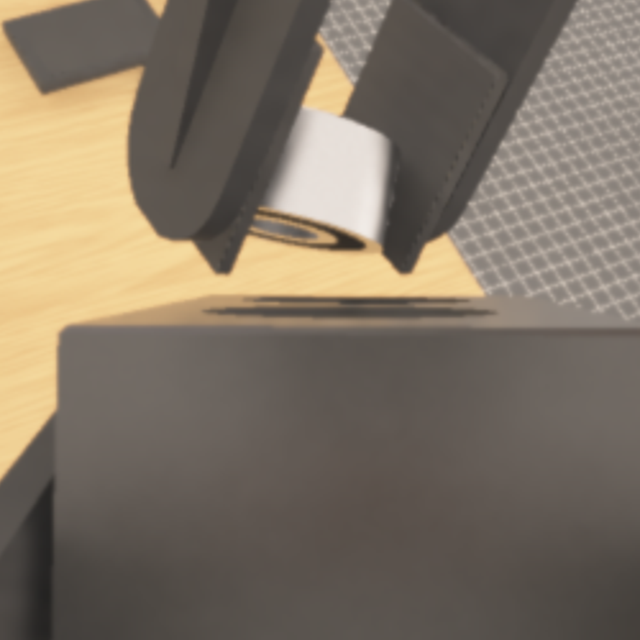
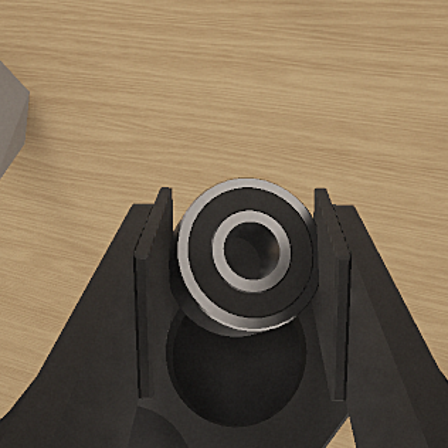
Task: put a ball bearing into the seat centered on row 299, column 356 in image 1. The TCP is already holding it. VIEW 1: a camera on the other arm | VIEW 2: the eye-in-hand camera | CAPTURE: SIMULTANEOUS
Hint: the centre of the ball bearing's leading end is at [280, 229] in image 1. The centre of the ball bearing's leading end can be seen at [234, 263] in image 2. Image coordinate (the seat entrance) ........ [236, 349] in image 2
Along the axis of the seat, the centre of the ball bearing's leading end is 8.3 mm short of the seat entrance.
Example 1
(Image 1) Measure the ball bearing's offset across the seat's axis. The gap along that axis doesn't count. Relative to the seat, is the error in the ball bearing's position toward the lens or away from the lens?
Away from the lens
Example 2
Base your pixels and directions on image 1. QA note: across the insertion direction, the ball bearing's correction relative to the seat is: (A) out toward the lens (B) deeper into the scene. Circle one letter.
A
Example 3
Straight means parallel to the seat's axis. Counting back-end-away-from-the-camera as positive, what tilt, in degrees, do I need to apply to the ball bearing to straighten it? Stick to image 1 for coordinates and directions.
-8 degrees
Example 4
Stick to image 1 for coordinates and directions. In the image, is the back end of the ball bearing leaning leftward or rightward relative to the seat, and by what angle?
Rightward, 12°
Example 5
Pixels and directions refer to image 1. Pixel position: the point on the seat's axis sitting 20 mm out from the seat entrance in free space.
[356, 125]
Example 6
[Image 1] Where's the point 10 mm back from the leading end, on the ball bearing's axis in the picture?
[297, 152]
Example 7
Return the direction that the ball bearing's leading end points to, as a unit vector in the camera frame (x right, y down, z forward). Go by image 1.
[-0.20, 0.96, -0.19]
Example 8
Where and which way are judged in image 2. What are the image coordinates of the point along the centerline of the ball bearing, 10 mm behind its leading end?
[248, 253]
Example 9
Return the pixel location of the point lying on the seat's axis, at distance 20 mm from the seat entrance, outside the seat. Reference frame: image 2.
[234, 339]
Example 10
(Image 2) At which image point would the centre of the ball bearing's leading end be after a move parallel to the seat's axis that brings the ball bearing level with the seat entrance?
[235, 271]
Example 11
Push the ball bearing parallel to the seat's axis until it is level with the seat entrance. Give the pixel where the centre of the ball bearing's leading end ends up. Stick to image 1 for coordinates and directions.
[280, 296]
